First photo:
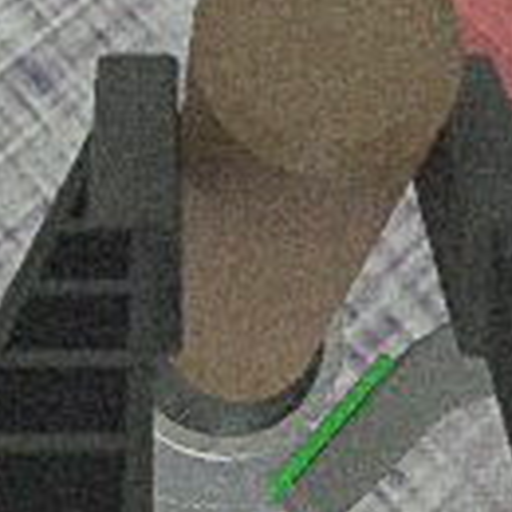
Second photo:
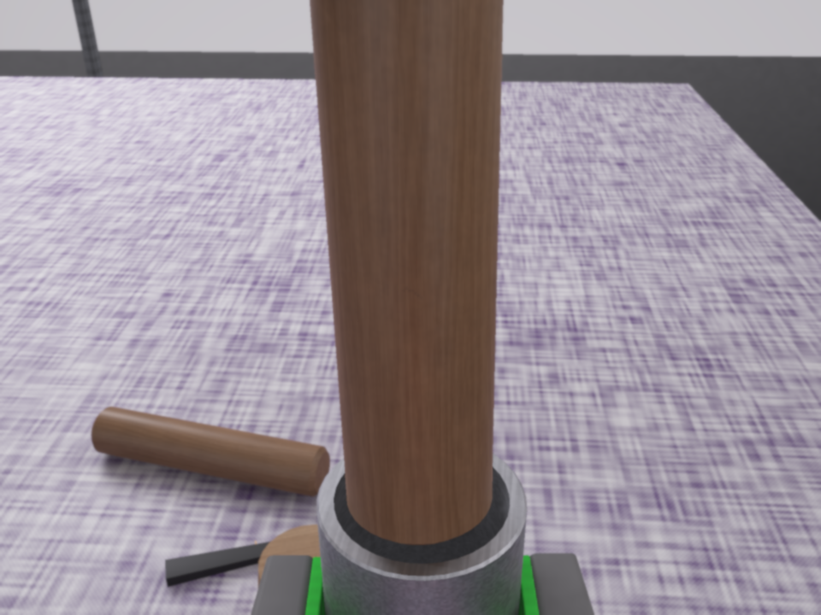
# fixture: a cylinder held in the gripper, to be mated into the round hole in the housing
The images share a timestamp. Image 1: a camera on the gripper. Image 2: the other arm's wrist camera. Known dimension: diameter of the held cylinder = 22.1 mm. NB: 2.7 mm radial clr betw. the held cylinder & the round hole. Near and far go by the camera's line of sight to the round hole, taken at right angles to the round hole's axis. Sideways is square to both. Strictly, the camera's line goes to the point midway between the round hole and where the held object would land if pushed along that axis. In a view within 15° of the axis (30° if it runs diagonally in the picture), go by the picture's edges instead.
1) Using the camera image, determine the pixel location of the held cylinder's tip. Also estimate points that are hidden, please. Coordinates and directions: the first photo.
(238, 318)
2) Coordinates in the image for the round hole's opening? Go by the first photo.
(223, 330)
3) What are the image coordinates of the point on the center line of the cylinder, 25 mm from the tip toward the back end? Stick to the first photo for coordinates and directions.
(251, 276)
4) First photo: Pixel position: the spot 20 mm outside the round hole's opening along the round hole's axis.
(237, 290)
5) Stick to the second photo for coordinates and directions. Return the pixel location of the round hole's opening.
(421, 496)
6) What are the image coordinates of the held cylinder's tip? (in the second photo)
(419, 504)
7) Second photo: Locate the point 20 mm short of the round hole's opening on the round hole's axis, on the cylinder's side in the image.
(421, 391)
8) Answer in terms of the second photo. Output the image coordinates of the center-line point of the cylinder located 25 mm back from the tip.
(415, 361)
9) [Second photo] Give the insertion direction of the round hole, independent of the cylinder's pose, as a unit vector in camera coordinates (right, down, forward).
[0.01, 0.88, 0.48]
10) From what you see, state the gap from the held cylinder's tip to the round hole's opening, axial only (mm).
0.7
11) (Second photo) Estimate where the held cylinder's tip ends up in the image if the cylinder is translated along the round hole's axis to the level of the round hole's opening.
(419, 507)
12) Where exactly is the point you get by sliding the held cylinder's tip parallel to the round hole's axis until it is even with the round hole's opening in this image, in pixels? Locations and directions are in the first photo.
(237, 319)
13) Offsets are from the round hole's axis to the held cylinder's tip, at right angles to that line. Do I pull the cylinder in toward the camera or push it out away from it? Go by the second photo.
Push it out away from the camera, 2.4 mm.
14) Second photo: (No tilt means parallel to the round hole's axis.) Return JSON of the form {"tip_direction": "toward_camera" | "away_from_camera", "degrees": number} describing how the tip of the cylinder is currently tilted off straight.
{"tip_direction": "toward_camera", "degrees": 3}
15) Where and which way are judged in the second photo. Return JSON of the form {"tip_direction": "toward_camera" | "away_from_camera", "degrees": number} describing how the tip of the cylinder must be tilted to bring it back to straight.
{"tip_direction": "away_from_camera", "degrees": 3}
